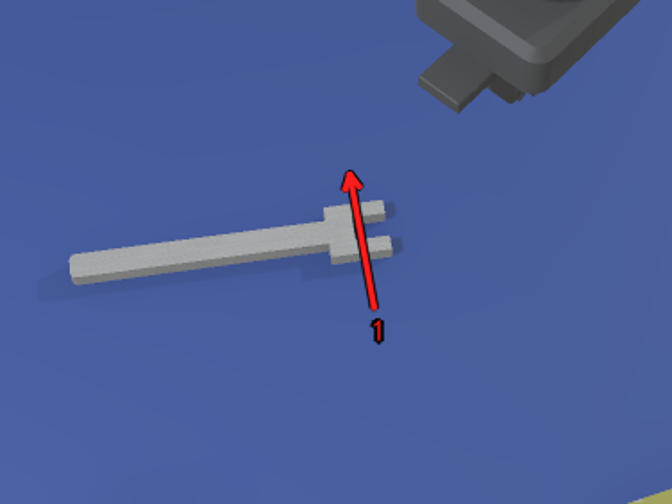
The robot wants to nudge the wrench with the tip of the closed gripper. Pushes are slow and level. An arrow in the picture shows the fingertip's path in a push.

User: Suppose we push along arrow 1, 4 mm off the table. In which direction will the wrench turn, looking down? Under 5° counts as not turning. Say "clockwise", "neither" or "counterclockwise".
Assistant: counterclockwise
